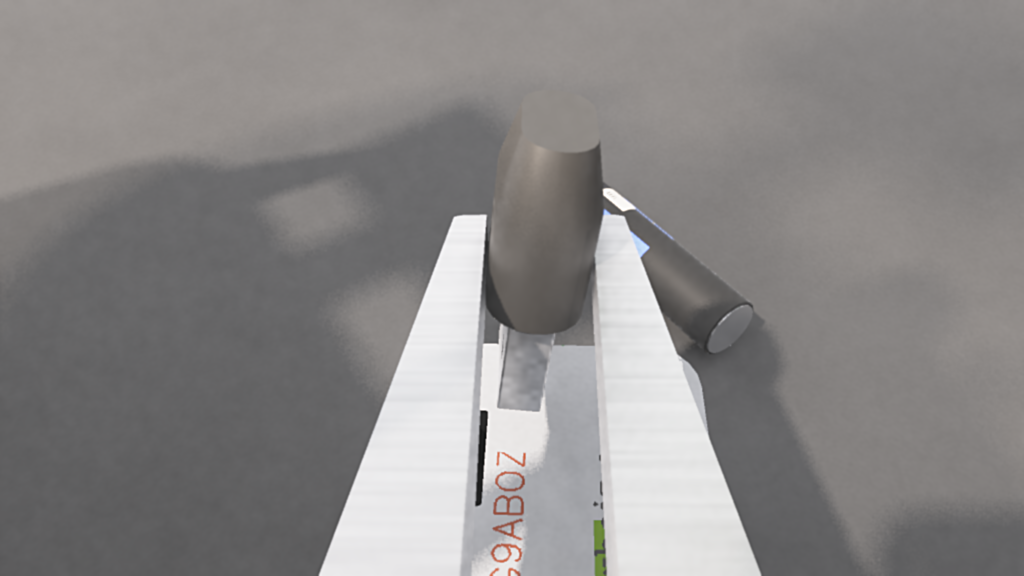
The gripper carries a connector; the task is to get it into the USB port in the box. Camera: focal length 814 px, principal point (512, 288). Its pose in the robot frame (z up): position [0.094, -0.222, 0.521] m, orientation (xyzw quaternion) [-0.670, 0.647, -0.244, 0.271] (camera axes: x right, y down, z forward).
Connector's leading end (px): (518, 370)
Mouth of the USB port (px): (464, 455)
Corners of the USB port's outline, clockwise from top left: (448, 409), (488, 410), (481, 506), (437, 505)
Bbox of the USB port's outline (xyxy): [437, 409, 488, 506]
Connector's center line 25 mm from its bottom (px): (551, 169)
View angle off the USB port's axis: 31°
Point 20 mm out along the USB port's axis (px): (449, 342)
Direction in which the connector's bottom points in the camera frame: [-0.11, 0.77, 0.63]
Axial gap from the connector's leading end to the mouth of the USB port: 9 mm
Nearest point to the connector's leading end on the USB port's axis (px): (458, 409)
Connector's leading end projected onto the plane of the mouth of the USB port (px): (520, 417)

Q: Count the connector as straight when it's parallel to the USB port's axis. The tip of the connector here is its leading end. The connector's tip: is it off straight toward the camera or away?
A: Toward, by 7°.

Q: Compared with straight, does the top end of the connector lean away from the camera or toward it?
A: away

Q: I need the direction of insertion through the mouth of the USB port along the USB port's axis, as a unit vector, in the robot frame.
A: [0.00, 0.00, -1.00]

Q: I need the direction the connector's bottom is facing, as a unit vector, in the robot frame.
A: [-0.15, 0.13, -0.98]

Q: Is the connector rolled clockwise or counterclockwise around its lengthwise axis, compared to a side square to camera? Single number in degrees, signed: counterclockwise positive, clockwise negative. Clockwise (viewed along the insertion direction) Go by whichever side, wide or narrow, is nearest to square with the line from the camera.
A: 6

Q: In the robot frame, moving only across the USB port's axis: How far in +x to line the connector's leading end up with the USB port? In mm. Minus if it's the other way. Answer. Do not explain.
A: -5

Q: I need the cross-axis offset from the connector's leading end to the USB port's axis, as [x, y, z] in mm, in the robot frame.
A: [-5.2, 6.0, 0.0]

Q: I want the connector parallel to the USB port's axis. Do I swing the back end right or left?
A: Left

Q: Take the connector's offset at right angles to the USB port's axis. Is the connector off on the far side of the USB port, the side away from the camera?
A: Yes

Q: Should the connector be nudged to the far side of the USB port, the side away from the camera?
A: No
